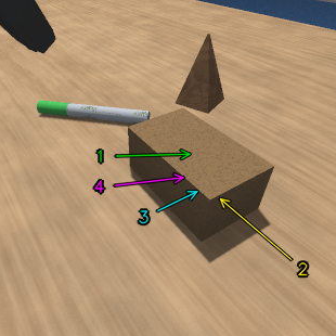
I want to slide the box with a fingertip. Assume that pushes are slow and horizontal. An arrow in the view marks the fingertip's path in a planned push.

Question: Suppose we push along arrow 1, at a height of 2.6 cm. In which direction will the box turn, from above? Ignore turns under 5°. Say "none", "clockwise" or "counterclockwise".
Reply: clockwise
